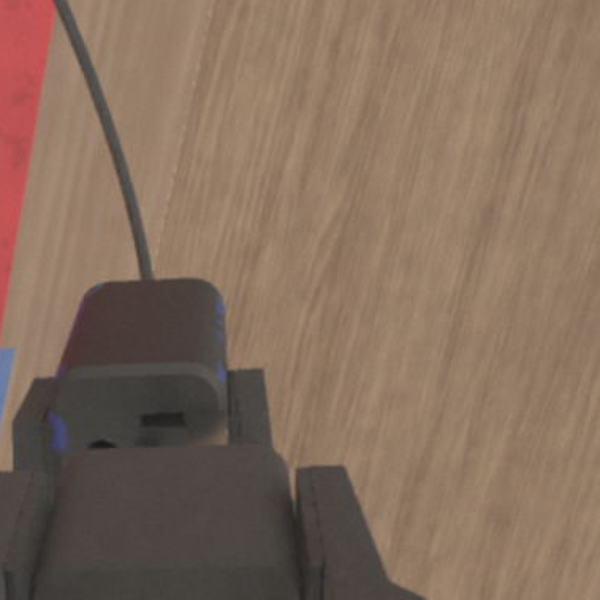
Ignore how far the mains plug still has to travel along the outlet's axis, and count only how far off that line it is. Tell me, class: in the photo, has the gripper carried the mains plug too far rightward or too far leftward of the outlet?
It has carried it too far rightward.
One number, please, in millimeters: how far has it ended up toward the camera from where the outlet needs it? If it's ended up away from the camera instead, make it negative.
+2.5 mm
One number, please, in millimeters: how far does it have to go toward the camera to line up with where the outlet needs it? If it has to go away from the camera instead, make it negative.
-2.5 mm
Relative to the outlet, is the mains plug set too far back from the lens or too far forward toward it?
Too far forward toward the lens, 2.5 mm.
